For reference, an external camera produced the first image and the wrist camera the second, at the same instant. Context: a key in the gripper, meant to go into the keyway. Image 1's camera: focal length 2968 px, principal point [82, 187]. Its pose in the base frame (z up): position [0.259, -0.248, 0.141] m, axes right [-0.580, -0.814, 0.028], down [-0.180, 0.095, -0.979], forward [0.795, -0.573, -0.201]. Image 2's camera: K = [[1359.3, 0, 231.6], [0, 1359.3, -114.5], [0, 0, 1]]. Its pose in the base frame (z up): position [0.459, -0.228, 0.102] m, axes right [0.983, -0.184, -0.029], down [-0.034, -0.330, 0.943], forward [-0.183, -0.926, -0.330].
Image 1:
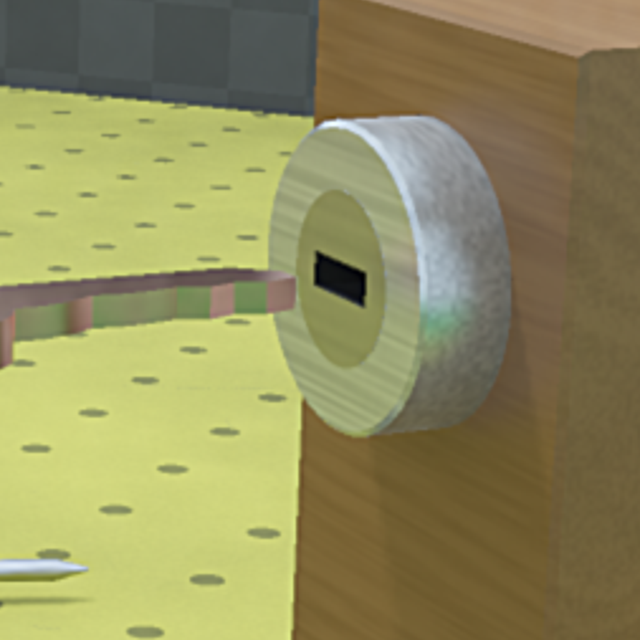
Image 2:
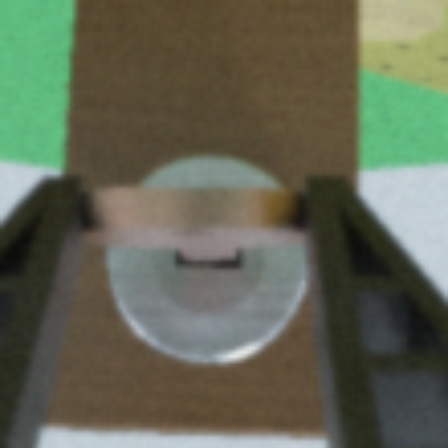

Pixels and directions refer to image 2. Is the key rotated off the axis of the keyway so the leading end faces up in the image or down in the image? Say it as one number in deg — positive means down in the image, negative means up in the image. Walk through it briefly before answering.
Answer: Leading end at [202, 249]
30 mm back along its center line: [196, 224]
If it were straight, that would be at [196, 224]
The difference has a component of 0.0 px down in the image
At about 10.71 px/mm, that's 0.0 / 10.71 = 0.0 mm
Its back end leans asin(0.0 / 30) = 0° that way
So: 0
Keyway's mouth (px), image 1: [340, 278]
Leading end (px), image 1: [288, 289]
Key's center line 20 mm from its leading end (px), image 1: [45, 310]
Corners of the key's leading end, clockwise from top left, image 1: [281, 270], [296, 276], [295, 308], [280, 302]
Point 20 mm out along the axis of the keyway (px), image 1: [102, 298]
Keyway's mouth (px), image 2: [208, 255]
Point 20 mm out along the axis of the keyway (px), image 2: [205, 241]
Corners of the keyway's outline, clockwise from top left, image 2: [175, 242], [241, 244], [241, 268], [174, 266]
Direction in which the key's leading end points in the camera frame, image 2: [0.00, 0.33, 0.94]
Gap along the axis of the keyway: 4.8 mm
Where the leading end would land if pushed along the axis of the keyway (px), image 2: [203, 252]
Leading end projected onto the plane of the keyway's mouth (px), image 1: [344, 285]
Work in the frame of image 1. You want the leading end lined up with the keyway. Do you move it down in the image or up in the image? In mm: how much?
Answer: Up, 0.5 mm
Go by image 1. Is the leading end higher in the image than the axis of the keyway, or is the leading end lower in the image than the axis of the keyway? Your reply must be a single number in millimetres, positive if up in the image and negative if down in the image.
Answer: -0.5
